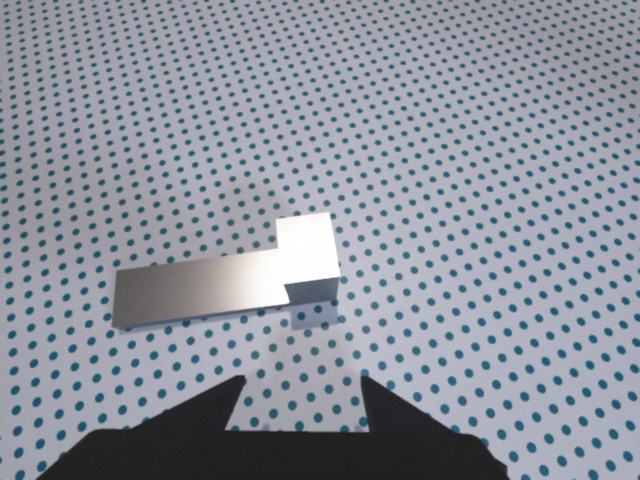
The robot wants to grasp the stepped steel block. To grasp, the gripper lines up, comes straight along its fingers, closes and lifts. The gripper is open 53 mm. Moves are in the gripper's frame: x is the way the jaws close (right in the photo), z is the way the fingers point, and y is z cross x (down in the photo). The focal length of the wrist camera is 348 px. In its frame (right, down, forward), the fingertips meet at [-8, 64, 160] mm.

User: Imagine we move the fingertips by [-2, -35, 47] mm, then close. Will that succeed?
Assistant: No
